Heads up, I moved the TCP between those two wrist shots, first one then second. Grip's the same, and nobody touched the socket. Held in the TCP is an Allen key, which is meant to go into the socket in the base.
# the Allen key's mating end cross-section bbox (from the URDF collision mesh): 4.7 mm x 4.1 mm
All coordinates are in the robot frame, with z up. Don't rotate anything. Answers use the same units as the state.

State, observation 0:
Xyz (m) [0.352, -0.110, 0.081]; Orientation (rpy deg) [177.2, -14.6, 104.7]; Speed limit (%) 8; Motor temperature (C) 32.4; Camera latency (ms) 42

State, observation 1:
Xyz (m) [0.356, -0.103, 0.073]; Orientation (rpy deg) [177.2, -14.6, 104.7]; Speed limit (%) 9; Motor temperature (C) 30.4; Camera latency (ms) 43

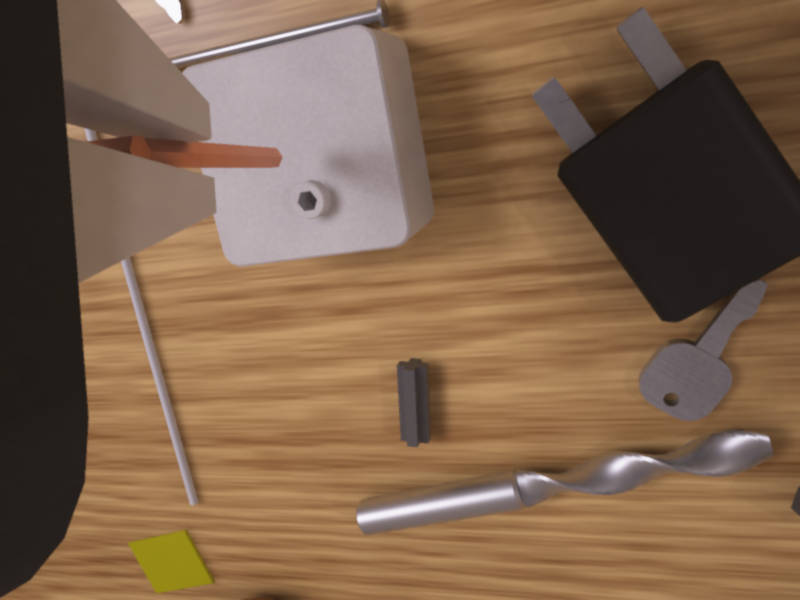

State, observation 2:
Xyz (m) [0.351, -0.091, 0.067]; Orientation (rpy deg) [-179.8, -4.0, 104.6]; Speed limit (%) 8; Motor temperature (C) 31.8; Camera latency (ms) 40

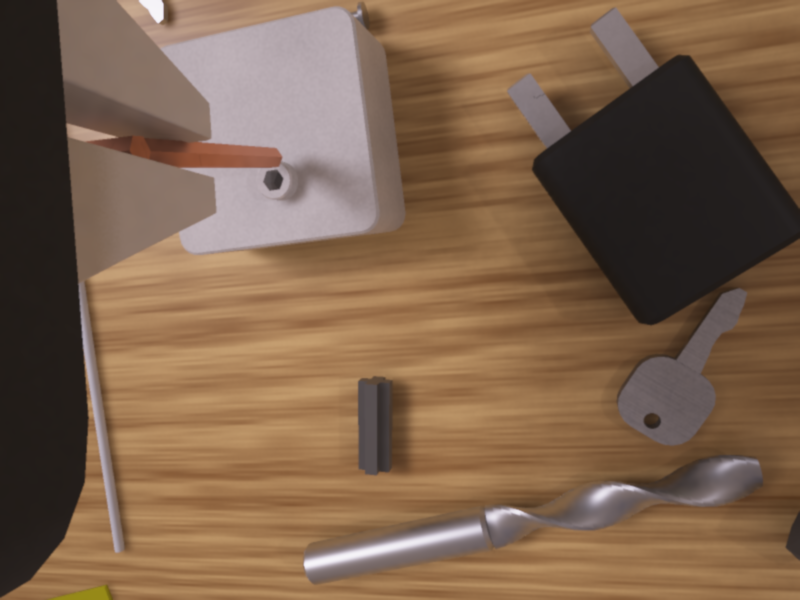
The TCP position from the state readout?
[0.351, -0.091, 0.067]
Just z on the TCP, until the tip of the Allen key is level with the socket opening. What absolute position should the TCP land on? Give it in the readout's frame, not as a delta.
[0.351, -0.091, 0.064]
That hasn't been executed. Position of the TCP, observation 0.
[0.352, -0.110, 0.081]
